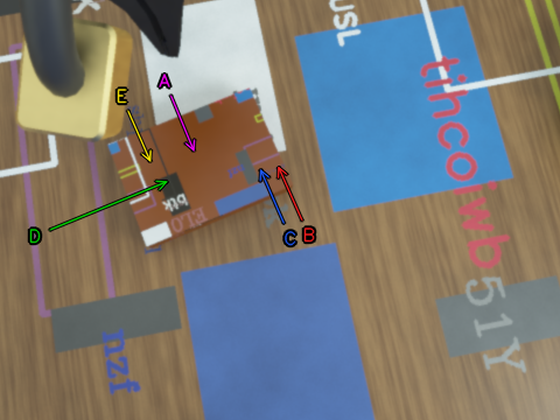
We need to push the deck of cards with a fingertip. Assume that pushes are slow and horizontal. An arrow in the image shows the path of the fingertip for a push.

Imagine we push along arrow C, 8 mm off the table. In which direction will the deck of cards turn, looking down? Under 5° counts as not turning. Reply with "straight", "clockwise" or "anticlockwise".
anticlockwise
